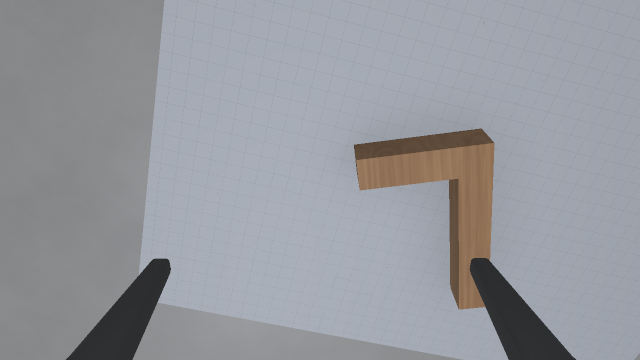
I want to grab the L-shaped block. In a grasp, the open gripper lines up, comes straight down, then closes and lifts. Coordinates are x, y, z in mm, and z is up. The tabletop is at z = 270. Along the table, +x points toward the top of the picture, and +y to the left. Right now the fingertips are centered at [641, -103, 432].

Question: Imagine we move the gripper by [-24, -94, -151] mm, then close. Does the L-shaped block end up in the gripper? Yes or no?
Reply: No

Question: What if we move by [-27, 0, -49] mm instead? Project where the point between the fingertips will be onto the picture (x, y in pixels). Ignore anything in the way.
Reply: [320, 244]

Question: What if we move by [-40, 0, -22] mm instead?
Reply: [320, 319]
